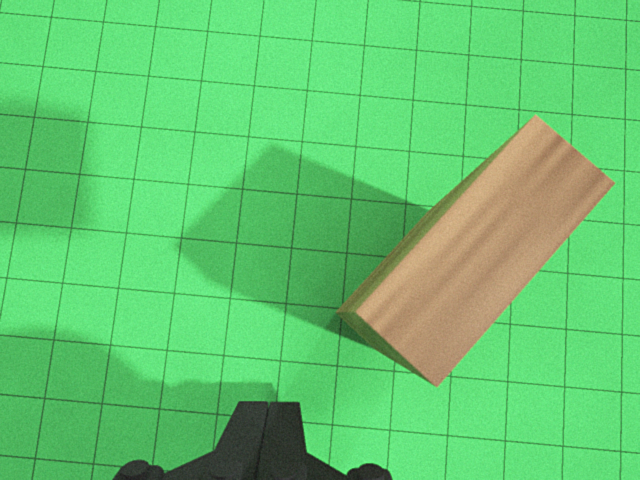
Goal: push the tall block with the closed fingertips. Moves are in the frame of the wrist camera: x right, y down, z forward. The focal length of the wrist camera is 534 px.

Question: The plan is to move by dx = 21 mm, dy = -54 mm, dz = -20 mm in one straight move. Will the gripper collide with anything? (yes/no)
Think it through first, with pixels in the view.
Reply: Path of the gripper's tip: [269, 431] to [370, 186]
Height above the table: 9 mm to 36 mm
After 21 mm, a finger hits the tall block at [407, 368].
Answer: yes
